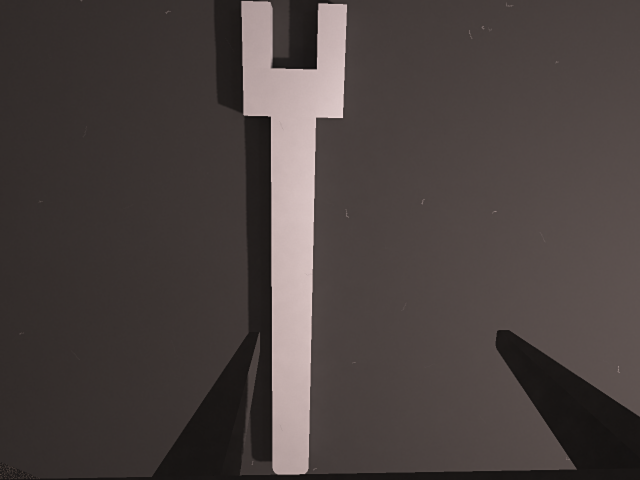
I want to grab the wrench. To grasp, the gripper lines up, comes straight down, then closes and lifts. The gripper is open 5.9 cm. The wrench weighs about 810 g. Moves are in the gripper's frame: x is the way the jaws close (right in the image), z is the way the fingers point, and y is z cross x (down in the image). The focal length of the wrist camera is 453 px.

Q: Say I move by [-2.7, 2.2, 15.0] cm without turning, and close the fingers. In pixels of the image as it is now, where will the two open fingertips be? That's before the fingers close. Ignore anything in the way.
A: [240, 248] and [342, 248]

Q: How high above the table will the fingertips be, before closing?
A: 0.7 cm

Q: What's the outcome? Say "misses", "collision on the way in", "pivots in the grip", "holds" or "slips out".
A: holds

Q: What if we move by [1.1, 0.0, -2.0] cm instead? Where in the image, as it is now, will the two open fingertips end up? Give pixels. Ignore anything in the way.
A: [303, 385] and [585, 381]

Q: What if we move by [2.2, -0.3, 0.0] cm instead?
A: [350, 327] and [585, 325]

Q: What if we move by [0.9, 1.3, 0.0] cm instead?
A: [295, 386] and [523, 383]

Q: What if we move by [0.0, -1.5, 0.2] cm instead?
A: [258, 280] and [500, 278]

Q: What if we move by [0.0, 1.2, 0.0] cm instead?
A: [261, 380] and [491, 378]

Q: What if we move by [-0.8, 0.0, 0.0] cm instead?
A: [227, 340] and [464, 338]

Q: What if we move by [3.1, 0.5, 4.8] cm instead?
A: [360, 285] and [525, 284]

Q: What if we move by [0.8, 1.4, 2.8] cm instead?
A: [296, 336] and [481, 334]
